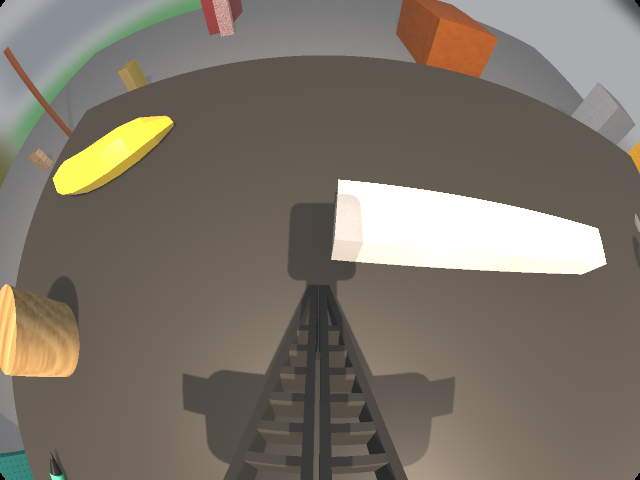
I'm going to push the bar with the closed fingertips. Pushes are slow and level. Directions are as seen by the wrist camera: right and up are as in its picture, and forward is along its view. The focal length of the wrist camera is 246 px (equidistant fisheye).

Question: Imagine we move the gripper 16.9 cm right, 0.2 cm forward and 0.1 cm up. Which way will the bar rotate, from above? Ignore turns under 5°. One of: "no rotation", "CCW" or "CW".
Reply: no rotation

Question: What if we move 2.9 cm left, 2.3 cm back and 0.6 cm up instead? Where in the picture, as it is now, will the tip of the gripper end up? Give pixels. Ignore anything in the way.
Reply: [233, 282]

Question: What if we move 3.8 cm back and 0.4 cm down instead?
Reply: [318, 331]

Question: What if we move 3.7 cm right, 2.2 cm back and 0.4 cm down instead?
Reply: [422, 309]

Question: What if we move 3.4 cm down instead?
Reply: [318, 360]
